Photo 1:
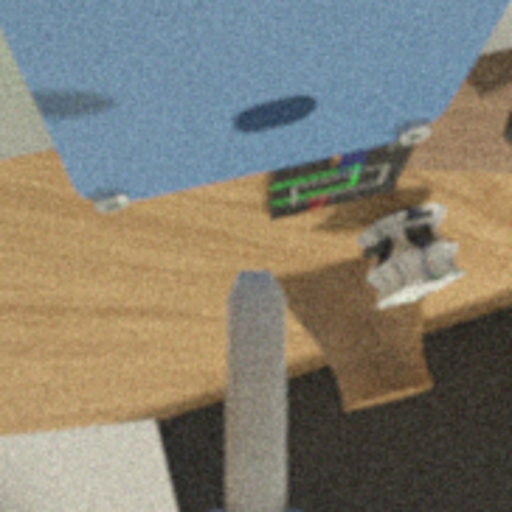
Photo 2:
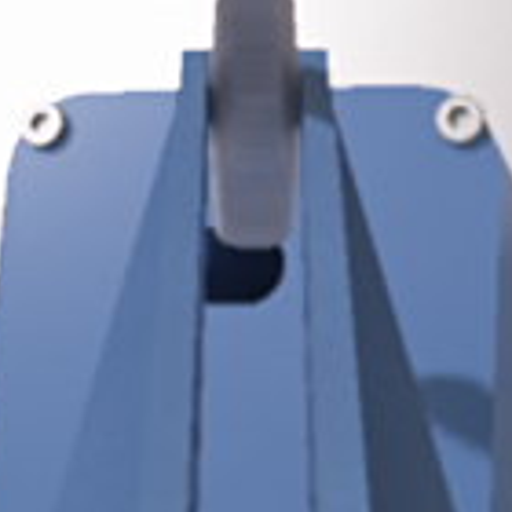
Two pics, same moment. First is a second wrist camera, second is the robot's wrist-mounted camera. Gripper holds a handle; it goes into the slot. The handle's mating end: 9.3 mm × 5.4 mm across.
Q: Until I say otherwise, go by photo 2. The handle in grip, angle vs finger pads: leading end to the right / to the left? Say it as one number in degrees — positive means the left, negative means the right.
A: 0

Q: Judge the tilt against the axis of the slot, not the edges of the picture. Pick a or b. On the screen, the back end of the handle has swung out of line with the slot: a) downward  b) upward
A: b

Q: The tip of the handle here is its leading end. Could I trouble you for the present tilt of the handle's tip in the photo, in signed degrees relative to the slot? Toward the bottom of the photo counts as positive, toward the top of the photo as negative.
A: +4°

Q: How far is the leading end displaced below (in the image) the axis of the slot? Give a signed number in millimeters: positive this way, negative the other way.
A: 2.6

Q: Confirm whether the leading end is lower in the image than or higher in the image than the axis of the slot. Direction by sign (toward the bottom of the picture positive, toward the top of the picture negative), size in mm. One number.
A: 2.6
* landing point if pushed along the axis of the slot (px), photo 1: [215, 123]

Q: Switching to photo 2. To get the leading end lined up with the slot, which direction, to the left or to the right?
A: left

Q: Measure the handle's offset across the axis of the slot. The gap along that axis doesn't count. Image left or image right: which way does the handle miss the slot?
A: Image right
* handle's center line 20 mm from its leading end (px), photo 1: [256, 396]
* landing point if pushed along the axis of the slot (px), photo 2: [304, 279]
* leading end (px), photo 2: [254, 234]
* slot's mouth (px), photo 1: [274, 114]
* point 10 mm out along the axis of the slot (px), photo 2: [211, 248]
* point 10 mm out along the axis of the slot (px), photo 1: [290, 169]
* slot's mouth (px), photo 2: [231, 265]
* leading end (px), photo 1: [256, 272]
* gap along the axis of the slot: 26.2 mm
